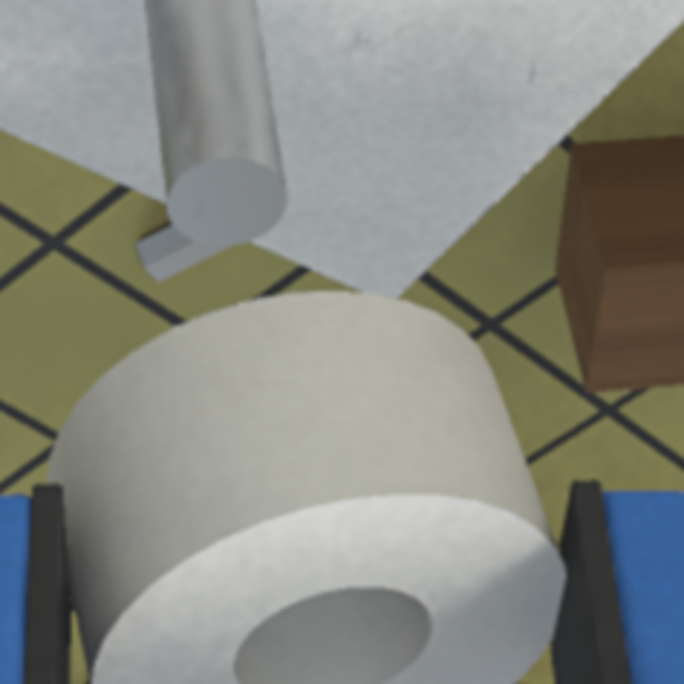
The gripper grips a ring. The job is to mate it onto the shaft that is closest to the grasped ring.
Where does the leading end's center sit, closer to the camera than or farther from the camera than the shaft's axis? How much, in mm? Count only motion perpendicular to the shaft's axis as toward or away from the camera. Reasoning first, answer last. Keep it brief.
Leading end at (274, 445), shaft at (227, 202)
Gap along the axis ≈ 21.5 mm
Pushed straight on, it lands at (233, 151)
Its miss has a component of 50.1 px closer to the camera
Scale that way ≈ 12.92 px/mm
Offset = 50.1 / 12.92 = 3.9 mm
Final answer: Closer, 3.9 mm

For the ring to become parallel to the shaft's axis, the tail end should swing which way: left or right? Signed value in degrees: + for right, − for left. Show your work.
Leading end at (274, 445)
10 mm back along its center line: (321, 606)
If it were straight, that would be at (297, 606)
The difference has a component of 24.3 px right
At about 21.05 px/mm, that's 24.3 / 21.05 = 1.2 mm
Its tail end leans asin(1.2 / 10) = 7° that way, so its leading end points left
Final answer: -7

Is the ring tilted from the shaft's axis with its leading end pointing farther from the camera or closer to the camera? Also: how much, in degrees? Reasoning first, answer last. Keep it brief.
Leading end at (274, 445)
10 mm back along its center line: (321, 606)
If it were straight, that would be at (297, 606)
The difference has a component of 4.2 px farther from the camera
At about 12.19 px/mm, that's 4.2 / 12.19 = 0.3 mm
Its tail end leans asin(0.3 / 10) = 2° that way, so its leading end points closer to the camera
Final answer: Closer, 2°
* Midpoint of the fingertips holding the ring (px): (314, 548)
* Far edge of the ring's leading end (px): (290, 573)
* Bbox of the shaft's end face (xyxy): [167, 158, 287, 245]
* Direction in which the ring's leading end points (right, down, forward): [-0.25, -0.78, 0.57]
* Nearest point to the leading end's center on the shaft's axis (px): (267, 495)
